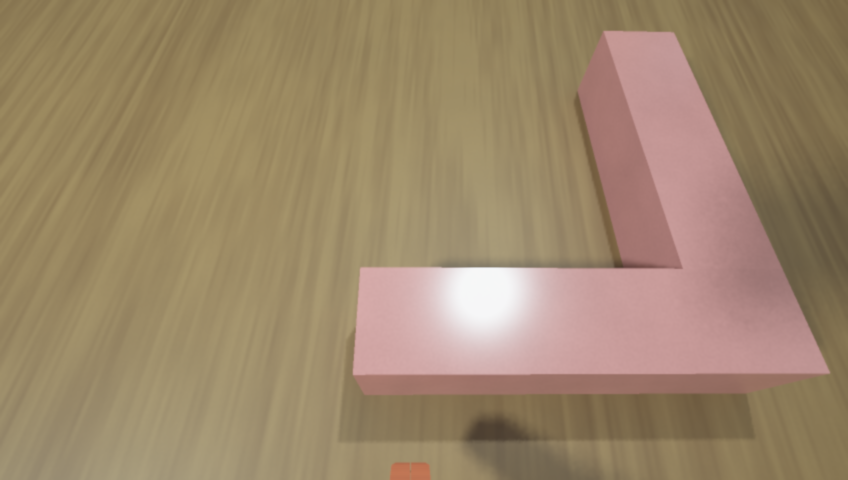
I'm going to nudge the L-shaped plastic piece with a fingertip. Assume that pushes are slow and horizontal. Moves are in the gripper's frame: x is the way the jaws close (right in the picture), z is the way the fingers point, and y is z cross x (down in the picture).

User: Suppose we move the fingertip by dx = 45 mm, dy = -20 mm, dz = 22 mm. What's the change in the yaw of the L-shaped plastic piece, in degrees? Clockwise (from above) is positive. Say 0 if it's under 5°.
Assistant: 0
